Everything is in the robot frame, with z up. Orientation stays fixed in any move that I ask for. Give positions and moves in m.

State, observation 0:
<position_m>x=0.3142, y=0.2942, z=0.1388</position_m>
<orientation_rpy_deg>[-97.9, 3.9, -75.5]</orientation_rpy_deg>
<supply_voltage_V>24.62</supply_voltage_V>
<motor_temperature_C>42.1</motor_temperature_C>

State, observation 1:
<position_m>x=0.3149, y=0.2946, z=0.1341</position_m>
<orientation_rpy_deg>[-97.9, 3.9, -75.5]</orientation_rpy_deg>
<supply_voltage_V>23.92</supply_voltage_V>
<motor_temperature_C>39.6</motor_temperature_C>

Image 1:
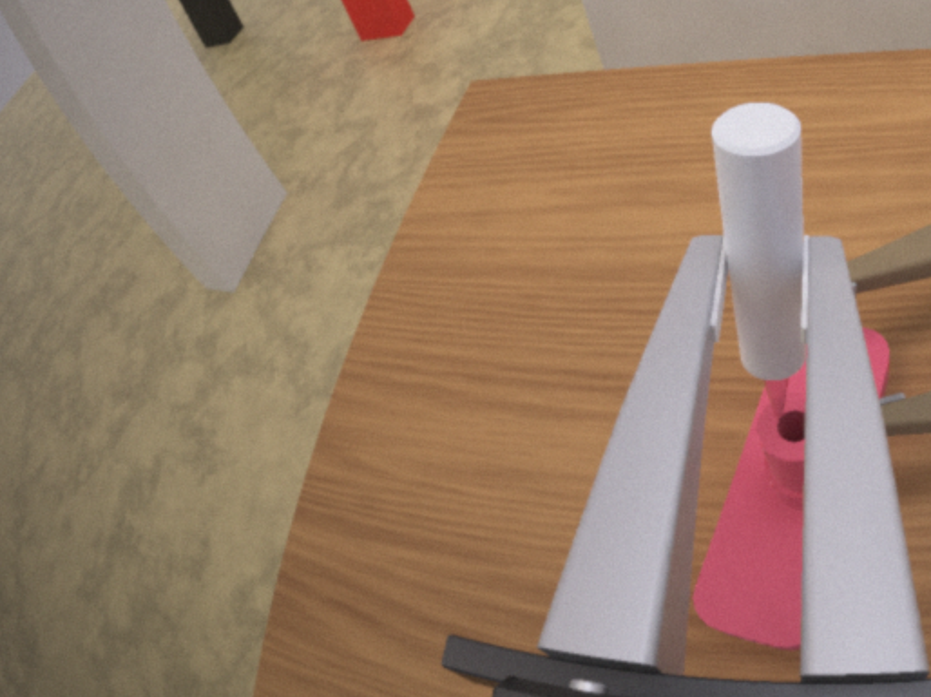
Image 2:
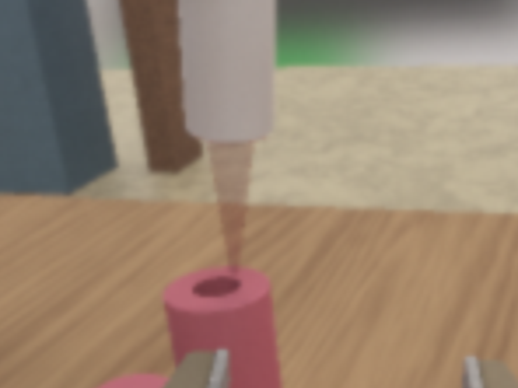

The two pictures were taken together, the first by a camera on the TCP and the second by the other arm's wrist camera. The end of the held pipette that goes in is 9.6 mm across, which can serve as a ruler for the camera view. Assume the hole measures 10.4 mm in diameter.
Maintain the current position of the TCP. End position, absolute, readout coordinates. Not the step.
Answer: x=0.3149, y=0.2946, z=0.1341
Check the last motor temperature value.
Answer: 39.6 C
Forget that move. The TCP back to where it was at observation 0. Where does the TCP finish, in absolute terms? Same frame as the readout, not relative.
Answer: x=0.3142, y=0.2942, z=0.1388
